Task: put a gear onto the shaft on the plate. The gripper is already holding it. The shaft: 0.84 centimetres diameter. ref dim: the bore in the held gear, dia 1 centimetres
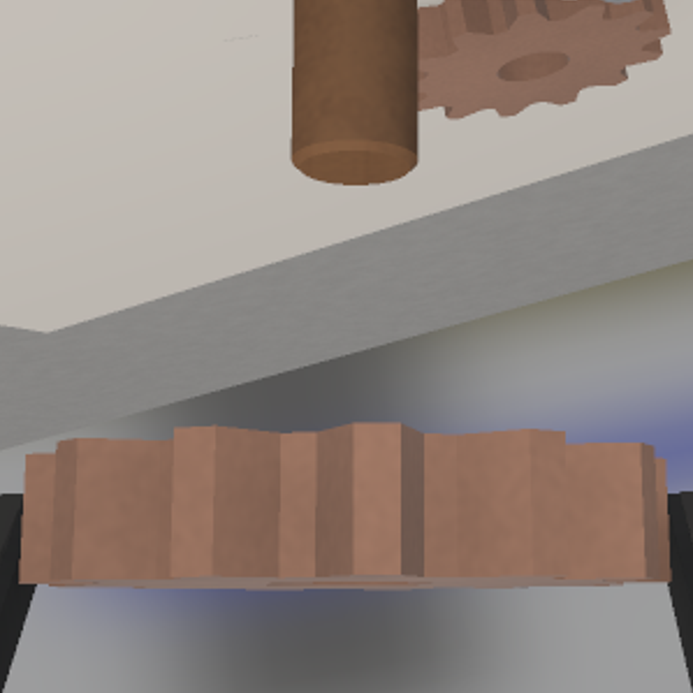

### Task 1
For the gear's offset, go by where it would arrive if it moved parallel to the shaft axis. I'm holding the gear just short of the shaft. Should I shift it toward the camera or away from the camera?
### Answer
I should shift it away from the camera.
